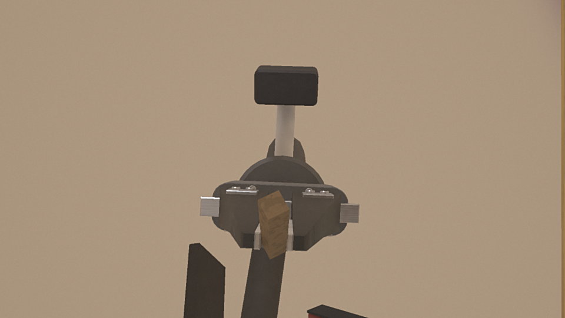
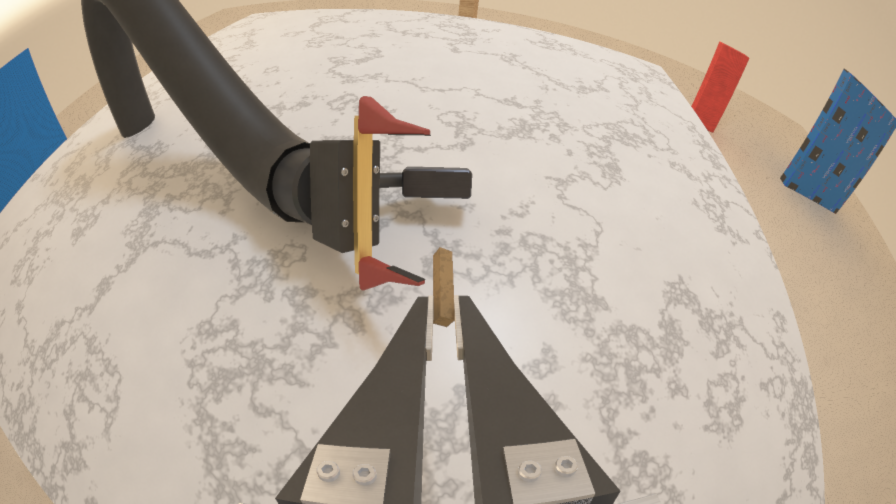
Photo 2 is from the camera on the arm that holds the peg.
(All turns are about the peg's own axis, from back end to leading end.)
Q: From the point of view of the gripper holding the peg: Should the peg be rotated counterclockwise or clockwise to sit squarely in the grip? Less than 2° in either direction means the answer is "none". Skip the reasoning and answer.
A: counterclockwise
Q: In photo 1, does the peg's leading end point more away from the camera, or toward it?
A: toward
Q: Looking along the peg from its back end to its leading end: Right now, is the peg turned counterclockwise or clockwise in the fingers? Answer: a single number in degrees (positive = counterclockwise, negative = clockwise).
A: -30
